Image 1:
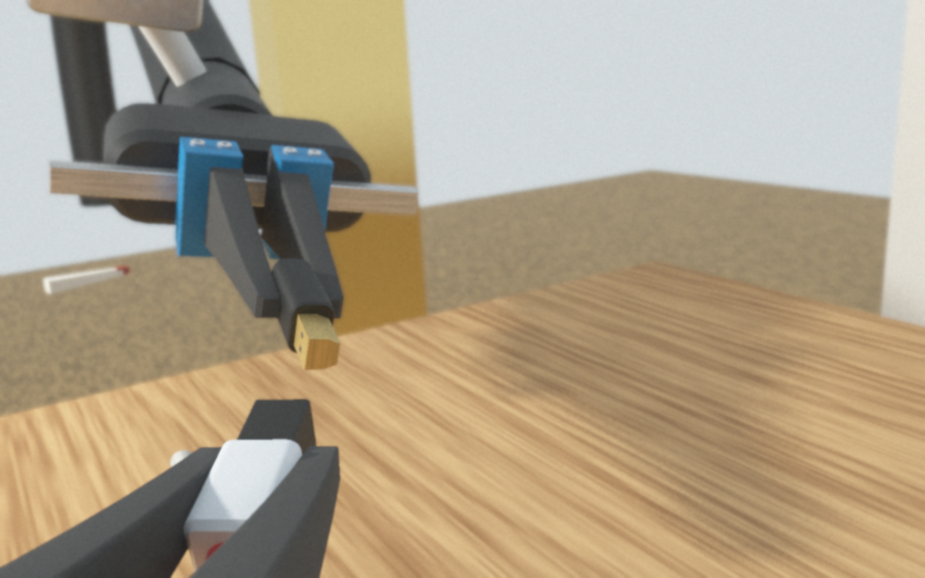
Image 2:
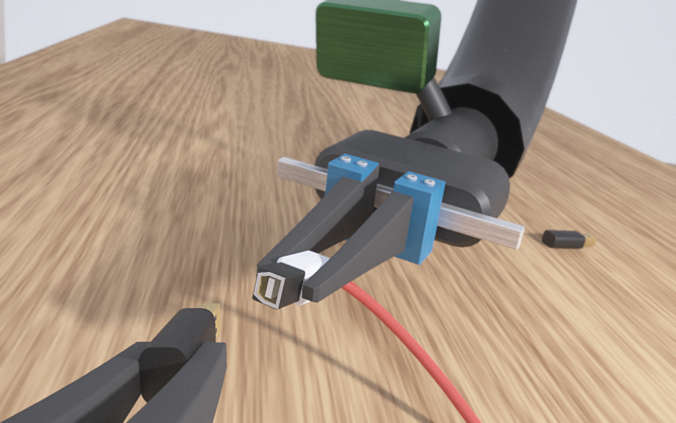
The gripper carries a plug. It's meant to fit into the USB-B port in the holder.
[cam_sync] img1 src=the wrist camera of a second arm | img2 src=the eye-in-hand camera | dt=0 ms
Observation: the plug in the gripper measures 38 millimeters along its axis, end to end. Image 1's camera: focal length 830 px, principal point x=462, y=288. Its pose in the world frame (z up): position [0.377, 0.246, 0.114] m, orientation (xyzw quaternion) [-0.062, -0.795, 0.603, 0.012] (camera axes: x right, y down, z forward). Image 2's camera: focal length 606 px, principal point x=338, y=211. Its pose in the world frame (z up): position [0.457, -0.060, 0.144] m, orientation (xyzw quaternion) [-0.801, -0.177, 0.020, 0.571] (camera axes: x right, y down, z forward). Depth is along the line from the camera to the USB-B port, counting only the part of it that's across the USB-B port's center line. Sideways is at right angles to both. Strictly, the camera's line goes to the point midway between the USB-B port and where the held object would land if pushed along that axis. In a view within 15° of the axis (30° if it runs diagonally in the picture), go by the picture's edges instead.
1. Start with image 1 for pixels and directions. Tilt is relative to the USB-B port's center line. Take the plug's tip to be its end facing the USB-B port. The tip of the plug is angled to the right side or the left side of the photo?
It is angled to the right side.

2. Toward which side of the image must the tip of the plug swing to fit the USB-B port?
Left

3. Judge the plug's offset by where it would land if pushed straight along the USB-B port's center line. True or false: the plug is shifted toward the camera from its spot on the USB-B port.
False

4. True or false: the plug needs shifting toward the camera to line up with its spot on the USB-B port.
True

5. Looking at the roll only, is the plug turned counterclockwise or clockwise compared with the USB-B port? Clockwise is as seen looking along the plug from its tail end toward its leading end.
Counterclockwise

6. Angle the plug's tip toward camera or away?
away

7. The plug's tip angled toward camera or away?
toward
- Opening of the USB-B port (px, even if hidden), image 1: x=286, y=424
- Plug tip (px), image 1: x=322, y=354
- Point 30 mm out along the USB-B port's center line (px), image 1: x=318, y=342
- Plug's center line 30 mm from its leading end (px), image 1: x=296, y=296
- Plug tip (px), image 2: x=207, y=317
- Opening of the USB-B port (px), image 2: x=268, y=288
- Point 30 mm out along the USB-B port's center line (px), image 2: x=211, y=307
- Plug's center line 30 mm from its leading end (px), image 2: x=175, y=360
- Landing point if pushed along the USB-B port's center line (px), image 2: x=265, y=296
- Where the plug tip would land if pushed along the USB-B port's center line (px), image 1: x=291, y=437

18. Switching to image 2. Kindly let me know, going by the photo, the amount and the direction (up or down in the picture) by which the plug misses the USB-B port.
Down, 2 mm

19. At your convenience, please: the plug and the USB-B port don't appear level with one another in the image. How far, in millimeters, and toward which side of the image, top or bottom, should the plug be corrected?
Toward the top, 2 mm
